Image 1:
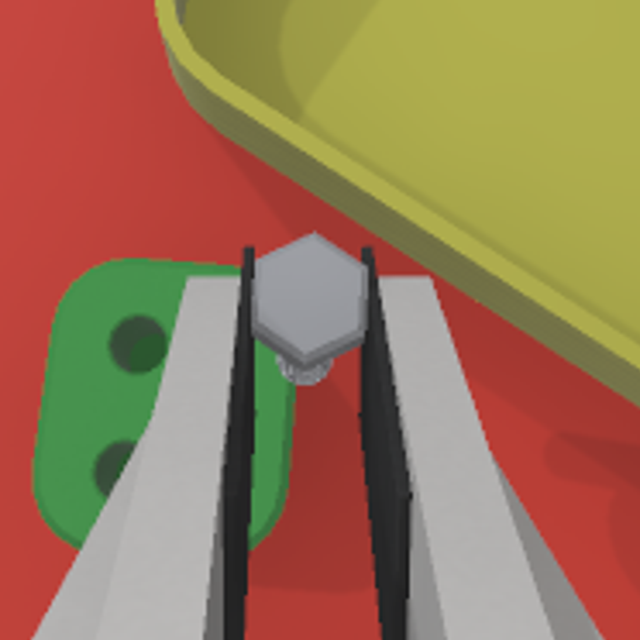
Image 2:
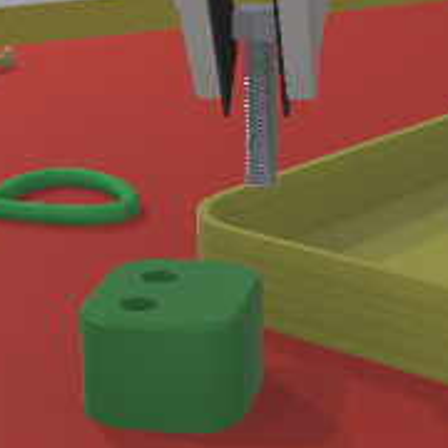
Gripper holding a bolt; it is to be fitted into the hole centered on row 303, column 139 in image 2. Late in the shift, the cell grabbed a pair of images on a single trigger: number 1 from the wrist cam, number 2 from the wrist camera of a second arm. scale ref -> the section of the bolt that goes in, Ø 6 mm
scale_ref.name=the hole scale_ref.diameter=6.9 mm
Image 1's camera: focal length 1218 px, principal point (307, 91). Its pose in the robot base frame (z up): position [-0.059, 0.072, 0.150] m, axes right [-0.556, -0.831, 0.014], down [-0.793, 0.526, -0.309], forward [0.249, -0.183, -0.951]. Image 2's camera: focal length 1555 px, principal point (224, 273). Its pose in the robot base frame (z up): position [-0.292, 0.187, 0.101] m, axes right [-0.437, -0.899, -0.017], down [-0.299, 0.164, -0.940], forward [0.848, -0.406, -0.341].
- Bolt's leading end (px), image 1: (304, 358)
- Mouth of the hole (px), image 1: (123, 472)
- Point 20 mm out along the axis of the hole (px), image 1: (98, 470)
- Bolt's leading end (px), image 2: (260, 183)
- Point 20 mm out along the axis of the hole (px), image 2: (135, 198)
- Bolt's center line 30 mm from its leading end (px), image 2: (260, 18)
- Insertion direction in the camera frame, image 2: [0.02, 0.94, 0.34]
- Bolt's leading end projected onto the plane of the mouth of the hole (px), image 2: (261, 285)
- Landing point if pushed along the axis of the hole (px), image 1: (302, 374)
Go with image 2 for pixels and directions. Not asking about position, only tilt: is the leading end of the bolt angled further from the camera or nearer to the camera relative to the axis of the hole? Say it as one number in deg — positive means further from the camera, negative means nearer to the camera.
-3
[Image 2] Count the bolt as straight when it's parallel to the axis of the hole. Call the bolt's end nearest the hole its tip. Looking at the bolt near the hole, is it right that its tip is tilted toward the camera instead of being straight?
Yes
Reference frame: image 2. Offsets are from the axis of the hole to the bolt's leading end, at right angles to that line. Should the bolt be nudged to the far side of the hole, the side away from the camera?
No
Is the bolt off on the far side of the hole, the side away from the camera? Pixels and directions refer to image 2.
Yes
